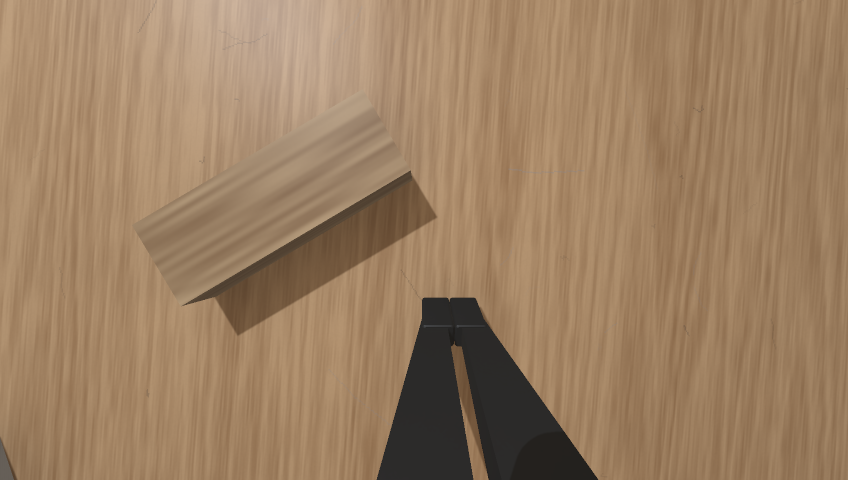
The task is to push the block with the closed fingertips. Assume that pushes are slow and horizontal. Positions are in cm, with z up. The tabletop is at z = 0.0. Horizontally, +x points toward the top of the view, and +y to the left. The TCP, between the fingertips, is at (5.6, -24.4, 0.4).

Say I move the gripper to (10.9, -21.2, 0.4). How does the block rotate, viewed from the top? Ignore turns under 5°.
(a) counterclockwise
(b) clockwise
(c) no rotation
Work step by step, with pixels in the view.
The push goes from (448, 306) to (357, 158).
In the view, it goes mostly up.
The center of mass is at (283, 200). Projected to the push's height, it's at (289, 202).
The push's line passes right of the center of mass.
Pushing up, right of the center of mass, turns it counterclockwise.
Answer: a

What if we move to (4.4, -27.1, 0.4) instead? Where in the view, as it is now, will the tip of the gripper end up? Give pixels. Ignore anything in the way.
(521, 339)

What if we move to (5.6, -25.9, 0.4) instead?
(489, 306)
